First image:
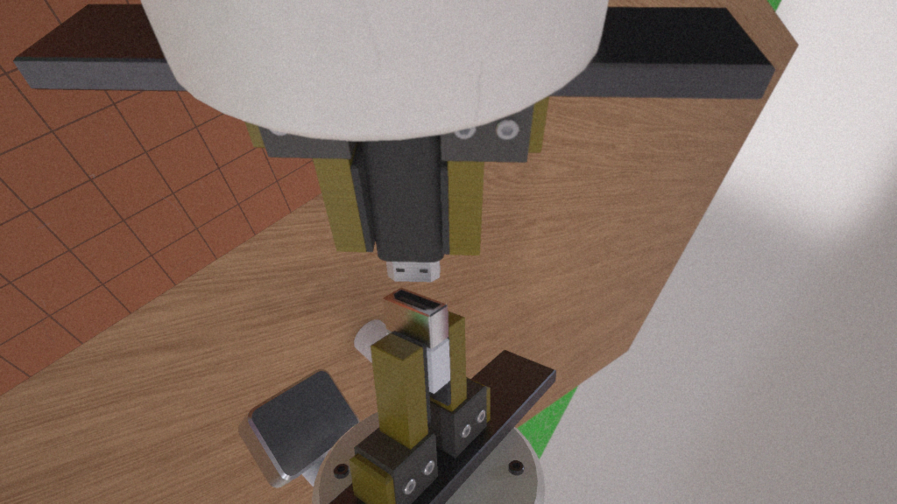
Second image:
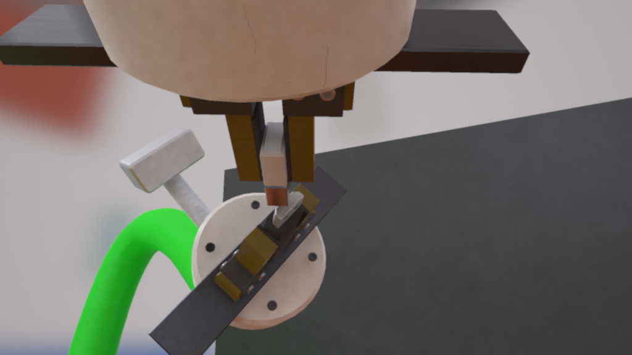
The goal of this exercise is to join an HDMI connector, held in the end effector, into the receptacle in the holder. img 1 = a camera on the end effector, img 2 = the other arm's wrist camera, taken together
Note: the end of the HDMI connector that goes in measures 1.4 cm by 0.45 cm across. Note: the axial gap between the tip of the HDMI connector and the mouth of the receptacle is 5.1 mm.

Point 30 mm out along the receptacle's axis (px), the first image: (407, 193)
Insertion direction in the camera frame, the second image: [0.00, -0.69, -0.72]

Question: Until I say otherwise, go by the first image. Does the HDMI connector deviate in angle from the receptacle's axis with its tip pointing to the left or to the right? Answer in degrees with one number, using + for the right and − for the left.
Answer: 1
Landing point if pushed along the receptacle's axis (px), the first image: (415, 293)
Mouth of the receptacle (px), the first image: (414, 300)

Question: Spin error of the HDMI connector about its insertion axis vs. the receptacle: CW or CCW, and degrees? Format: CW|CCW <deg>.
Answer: CCW 35

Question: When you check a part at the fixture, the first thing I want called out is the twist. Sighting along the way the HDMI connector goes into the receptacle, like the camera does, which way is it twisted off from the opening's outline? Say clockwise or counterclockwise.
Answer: counterclockwise
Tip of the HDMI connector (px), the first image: (413, 276)
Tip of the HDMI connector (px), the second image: (288, 203)
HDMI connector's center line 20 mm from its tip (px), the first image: (408, 217)
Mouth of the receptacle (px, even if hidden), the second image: (279, 189)
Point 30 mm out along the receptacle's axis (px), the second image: (284, 234)

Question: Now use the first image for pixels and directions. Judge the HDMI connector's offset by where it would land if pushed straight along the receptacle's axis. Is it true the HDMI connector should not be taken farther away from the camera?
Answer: Yes

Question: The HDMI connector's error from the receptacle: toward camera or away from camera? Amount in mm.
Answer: Away from camera, 4.2 mm.
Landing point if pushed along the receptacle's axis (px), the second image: (287, 194)

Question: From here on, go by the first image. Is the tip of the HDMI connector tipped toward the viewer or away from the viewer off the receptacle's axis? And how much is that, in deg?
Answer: 17° away

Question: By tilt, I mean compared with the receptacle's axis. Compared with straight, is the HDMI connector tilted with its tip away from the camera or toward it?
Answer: It's tilted with its tip away from the camera.
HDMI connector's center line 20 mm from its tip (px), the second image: (281, 224)

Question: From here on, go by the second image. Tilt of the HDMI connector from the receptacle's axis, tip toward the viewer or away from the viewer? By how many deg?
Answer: 13° toward
